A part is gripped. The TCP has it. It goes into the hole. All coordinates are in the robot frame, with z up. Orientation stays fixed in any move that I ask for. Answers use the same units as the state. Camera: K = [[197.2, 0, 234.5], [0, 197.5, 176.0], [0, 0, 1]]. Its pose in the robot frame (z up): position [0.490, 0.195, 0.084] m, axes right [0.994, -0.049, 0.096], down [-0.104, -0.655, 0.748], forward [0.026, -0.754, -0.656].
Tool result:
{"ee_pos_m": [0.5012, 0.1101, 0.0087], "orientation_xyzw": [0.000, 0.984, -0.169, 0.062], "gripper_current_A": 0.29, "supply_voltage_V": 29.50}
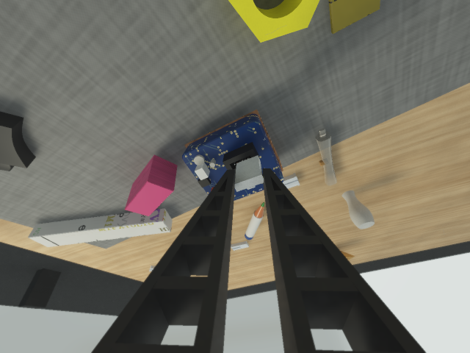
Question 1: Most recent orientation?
[0.000, 0.984, -0.169, 0.062]
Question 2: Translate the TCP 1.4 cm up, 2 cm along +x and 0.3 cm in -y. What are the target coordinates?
[0.5212, 0.1071, 0.0227]
